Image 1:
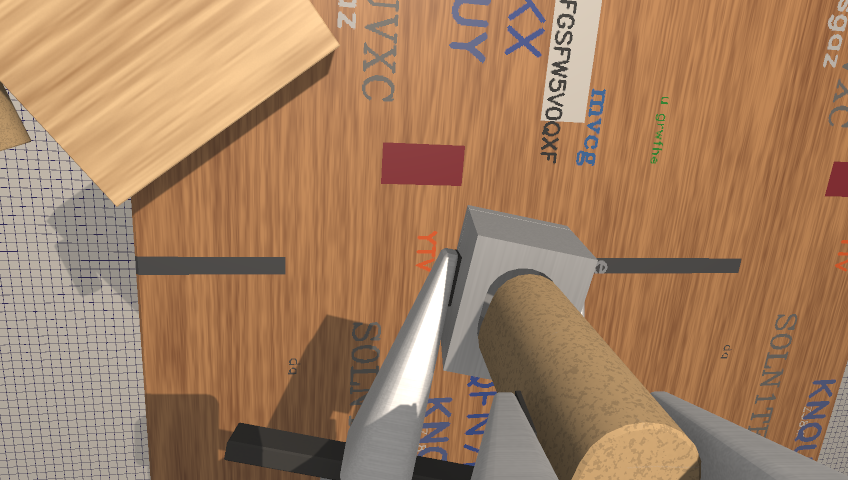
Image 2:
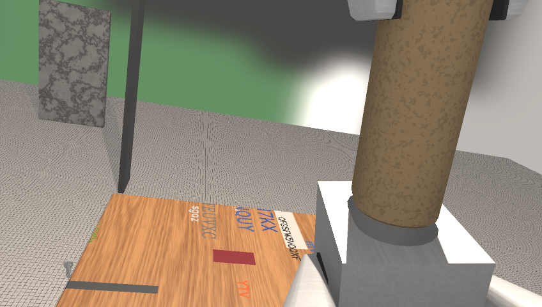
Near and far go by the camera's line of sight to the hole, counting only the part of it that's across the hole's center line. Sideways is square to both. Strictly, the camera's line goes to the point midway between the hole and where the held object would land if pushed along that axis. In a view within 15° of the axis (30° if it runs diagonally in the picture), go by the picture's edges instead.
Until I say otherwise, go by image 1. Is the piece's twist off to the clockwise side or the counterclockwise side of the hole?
clockwise
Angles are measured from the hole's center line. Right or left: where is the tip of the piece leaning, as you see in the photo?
left
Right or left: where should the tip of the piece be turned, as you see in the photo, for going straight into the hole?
right
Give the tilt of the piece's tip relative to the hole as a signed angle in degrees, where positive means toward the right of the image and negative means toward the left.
-4°
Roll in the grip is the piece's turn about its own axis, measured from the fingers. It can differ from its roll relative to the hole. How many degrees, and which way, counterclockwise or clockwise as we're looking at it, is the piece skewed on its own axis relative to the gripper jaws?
20 degrees clockwise
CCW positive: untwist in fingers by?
+20°
